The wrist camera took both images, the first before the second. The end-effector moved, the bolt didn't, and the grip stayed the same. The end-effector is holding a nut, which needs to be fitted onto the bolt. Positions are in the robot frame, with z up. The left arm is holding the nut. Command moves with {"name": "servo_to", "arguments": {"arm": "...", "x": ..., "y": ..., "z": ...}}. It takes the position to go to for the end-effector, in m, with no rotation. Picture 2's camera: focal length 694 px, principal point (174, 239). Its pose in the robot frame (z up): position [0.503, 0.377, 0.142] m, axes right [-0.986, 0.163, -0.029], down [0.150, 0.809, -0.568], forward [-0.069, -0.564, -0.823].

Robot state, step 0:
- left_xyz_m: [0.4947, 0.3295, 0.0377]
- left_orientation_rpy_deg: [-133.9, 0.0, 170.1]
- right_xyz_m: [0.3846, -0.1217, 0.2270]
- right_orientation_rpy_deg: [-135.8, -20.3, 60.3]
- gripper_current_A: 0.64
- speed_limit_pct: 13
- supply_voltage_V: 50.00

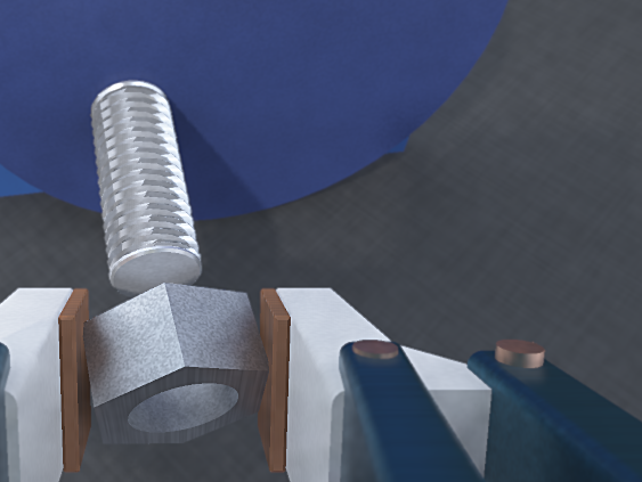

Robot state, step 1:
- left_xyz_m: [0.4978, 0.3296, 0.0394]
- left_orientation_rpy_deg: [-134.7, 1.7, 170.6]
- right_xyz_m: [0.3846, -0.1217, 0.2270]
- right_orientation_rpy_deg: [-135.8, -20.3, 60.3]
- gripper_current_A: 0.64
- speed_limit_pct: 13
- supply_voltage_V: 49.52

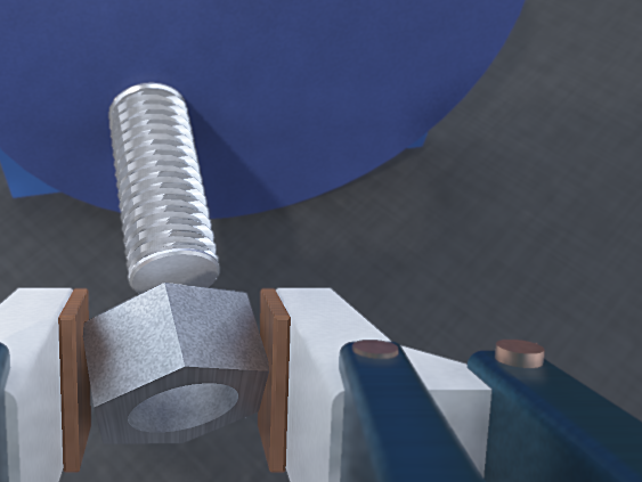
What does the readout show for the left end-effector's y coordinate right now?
0.3296 m
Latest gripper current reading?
0.64 A
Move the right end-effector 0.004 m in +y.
{"name": "servo_to", "arguments": {"arm": "right", "x": 0.3846, "y": -0.1177, "z": 0.2270}}
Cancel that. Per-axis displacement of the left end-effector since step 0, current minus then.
[0.0031, 0.0001, 0.0017]
